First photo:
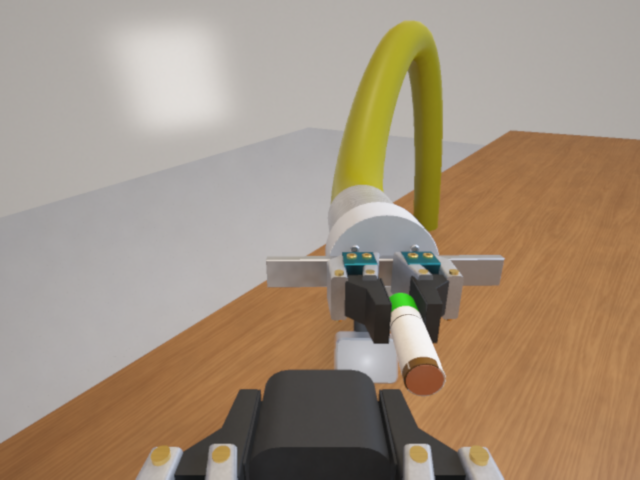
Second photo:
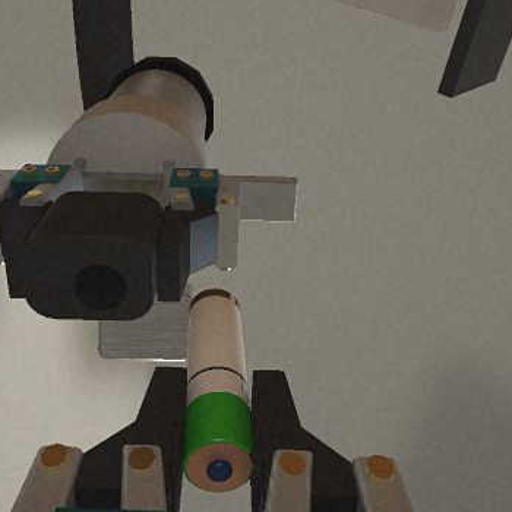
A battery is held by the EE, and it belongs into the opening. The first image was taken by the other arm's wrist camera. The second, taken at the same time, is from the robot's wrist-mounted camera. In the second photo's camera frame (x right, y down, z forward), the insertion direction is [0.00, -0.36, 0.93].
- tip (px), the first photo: (424, 380)
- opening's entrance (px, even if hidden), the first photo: (329, 396)
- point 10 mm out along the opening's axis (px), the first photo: (329, 375)
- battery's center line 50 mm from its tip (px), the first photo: (399, 306)
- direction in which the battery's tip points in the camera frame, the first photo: [-0.04, 0.34, -0.94]
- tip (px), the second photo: (214, 308)
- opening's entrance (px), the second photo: (100, 288)
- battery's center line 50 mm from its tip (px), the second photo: (219, 467)
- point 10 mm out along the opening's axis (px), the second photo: (91, 309)
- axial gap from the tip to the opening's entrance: 2.3 mm
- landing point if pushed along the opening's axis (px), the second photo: (214, 304)
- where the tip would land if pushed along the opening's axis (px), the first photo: (426, 385)

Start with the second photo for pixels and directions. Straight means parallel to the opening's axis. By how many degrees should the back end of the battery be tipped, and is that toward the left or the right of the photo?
2°, toward the left.

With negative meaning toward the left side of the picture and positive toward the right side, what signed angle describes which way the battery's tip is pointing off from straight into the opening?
-2°

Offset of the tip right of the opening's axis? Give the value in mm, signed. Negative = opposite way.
32.9

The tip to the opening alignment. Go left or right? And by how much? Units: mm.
left, 32.9 mm

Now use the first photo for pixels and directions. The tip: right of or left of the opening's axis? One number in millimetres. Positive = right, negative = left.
32.8

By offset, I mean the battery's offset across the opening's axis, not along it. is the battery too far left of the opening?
no
